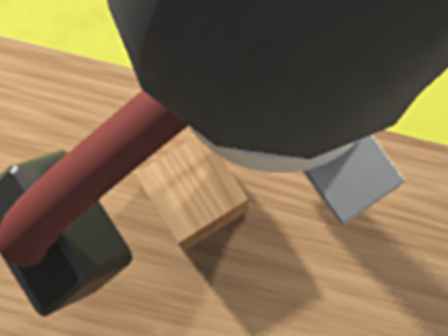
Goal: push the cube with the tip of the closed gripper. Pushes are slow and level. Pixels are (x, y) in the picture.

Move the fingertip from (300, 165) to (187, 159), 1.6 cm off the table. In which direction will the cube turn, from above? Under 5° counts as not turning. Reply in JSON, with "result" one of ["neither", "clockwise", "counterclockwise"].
{"result": "counterclockwise"}
